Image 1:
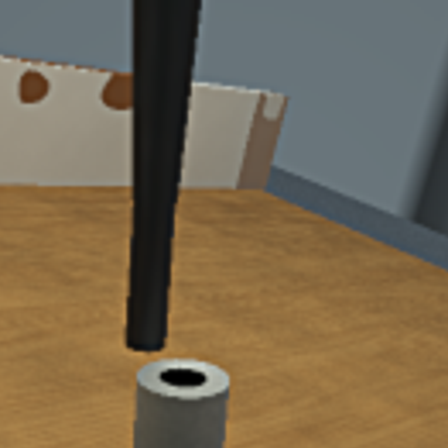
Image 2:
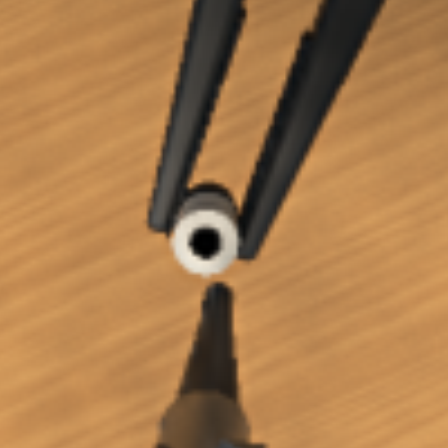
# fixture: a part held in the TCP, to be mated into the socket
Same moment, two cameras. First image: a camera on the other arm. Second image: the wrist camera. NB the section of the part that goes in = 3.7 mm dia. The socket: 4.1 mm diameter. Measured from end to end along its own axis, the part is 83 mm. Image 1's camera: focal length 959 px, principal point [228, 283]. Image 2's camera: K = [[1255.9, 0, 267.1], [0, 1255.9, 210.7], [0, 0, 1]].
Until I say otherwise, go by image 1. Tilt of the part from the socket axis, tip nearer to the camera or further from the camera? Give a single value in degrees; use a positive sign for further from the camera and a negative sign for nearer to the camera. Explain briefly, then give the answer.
Tip at [145, 346]
20 mm back along its center line: [159, 121]
If it were straight, that would be at [157, 123]
The difference has a component of 2.6 px further from the camera
At about 1.85 px/mm, that's 2.6 / 1.85 = 1.4 mm
Its rear end leans asin(1.4 / 20) = 4° that way, so its tip points nearer to the camera
Answer: -4
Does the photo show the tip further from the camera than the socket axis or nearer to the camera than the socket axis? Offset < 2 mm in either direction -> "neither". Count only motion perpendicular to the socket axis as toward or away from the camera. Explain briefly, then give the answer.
Tip at [145, 346], socket at [183, 377]
Gap along the axis ≈ 0.3 mm
Pushed straight in, it lands at [145, 349]
Its miss has a component of 26.2 px further from the camera
Scale that way ≈ 4.48 px/mm
Offset = 26.2 / 4.48 = 5.8 mm
Answer: Further
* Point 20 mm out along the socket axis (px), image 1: [199, 141]
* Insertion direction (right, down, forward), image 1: [-0.08, 0.95, 0.31]
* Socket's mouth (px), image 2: [205, 242]
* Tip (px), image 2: [218, 296]
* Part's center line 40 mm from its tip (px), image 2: [204, 430]
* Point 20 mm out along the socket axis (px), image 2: [202, 279]
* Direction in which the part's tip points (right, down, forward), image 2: [-0.01, -0.24, 0.97]
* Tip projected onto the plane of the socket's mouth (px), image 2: [218, 296]
